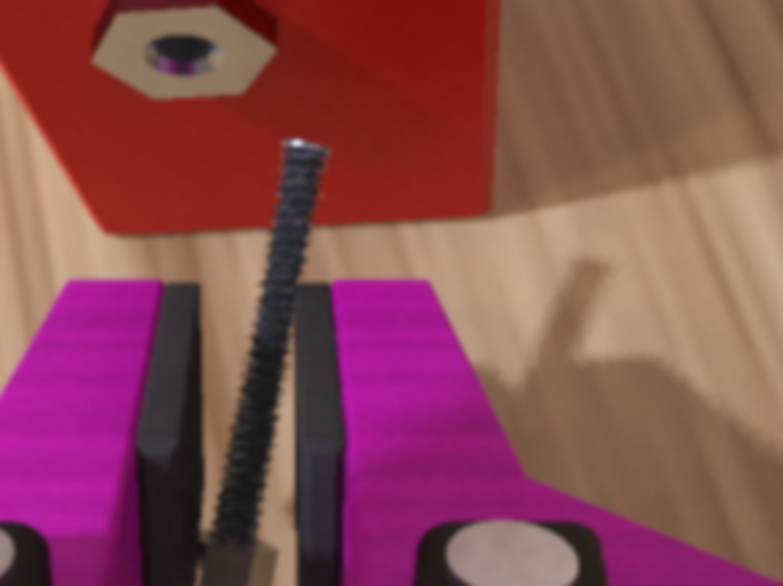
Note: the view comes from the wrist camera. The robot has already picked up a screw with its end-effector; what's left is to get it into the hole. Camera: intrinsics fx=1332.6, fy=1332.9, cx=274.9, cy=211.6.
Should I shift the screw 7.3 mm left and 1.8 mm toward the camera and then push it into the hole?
No. Tilt the screw's rear end 10° right and 22° toward the camera, pivoting on its leading end. Then make that move, and push it straight in.
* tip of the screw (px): (307, 144)
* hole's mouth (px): (183, 55)
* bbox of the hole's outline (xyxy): [153, 39, 212, 70]
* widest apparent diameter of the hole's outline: 59 px
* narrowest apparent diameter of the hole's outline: 31 px
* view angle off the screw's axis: 84°
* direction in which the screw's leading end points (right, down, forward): [0.18, -0.98, 0.04]
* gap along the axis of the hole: 4.7 mm
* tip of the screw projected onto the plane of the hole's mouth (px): (306, 73)
